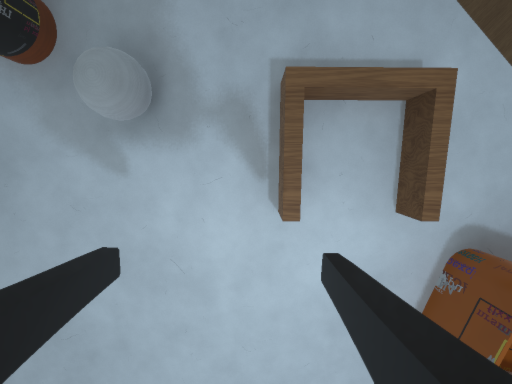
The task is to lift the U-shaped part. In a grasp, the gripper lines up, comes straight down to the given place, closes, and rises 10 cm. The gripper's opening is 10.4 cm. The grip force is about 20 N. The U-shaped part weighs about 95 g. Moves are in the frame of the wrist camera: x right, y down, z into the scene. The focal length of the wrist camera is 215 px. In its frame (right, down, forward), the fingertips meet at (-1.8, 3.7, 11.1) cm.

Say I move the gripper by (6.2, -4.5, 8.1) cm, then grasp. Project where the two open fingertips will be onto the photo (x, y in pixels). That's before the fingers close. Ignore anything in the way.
(246, 181) and (362, 184)

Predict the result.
It's held firmly, and lifts cleanly.
